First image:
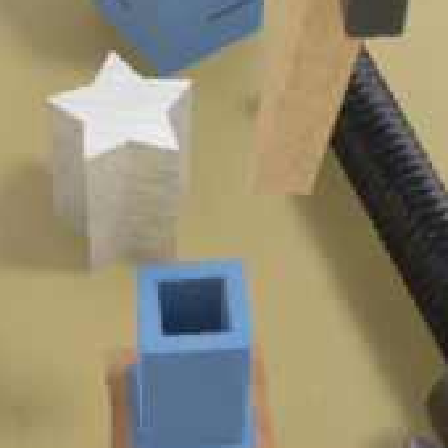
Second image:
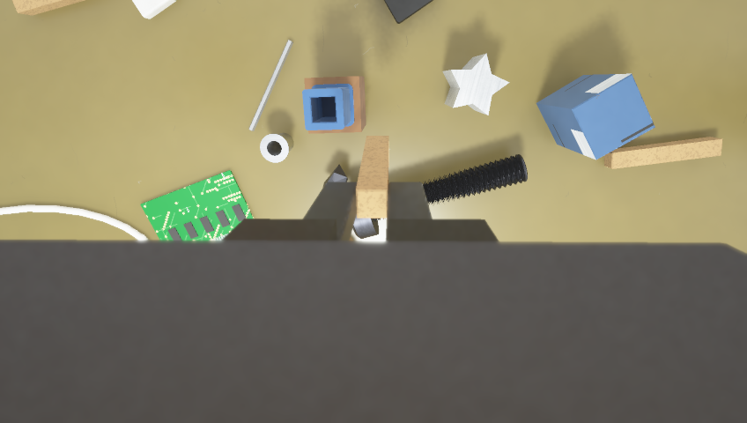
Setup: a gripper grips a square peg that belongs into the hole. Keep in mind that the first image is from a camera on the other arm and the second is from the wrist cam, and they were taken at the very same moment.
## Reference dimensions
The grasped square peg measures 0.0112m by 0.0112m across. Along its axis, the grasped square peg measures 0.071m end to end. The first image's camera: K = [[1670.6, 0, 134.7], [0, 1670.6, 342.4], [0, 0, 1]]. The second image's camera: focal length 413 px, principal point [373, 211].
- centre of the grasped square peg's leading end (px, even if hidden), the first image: [277, 172]
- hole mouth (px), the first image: [193, 305]
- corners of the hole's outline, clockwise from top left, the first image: [156, 280], [223, 275], [230, 330], [162, 335]
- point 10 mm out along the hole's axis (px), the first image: [194, 272]
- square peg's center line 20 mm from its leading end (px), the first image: [299, 101]
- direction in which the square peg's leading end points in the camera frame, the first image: [-0.13, 0.57, 0.81]
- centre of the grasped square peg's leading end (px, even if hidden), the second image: [377, 146]
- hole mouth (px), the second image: [323, 109]
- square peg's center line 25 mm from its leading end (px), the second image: [376, 162]
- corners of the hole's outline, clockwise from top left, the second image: [310, 97], [334, 96], [336, 121], [312, 122]
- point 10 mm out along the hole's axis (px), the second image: [320, 111]
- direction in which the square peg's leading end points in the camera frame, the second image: [0.04, -0.44, 0.90]
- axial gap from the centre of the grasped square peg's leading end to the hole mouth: 0.0038 m
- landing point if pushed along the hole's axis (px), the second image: [378, 144]
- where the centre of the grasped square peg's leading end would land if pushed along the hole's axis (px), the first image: [276, 185]

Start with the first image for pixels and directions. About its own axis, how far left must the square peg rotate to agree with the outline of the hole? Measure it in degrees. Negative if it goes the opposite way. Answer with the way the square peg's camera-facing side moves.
-1

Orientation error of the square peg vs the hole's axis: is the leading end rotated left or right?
left

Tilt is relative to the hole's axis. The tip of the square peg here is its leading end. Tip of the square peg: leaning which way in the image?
Left

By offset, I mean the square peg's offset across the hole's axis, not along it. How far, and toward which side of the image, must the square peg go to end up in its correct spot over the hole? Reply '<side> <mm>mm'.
left 14.3mm

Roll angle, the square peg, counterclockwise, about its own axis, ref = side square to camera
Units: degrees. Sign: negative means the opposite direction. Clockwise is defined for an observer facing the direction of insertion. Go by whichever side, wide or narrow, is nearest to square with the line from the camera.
19

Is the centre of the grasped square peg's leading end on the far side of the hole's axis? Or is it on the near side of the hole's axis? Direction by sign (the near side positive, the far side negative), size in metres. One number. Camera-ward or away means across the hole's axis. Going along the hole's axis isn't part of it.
-0.0300

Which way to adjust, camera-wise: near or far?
Near.

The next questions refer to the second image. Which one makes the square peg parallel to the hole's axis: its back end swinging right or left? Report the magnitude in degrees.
0°

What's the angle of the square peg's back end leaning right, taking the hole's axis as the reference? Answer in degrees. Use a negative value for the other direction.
0
